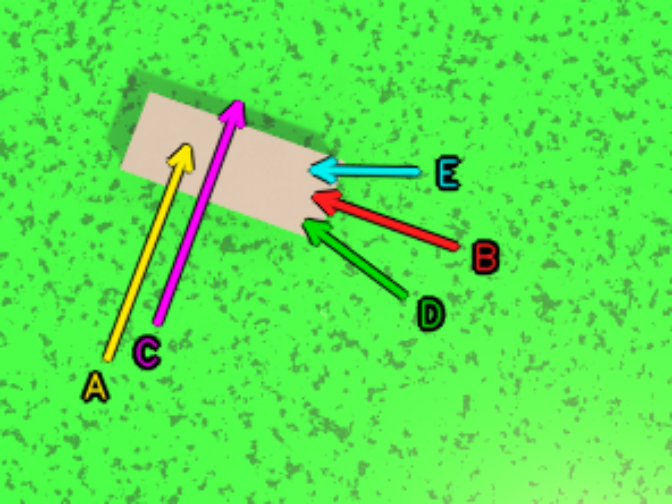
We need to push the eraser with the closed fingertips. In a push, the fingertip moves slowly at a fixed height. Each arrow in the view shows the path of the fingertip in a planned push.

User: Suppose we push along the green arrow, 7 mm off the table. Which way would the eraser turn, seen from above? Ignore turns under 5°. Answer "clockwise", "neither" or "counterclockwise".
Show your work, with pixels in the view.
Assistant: The push goes from (403, 295) to (307, 223).
In the view, it goes mostly left.
The center of mass is at (234, 167).
The push's line passes through the center of mass.
Pushing left, through the center of mass, slides it with almost no turn.
Answer: neither
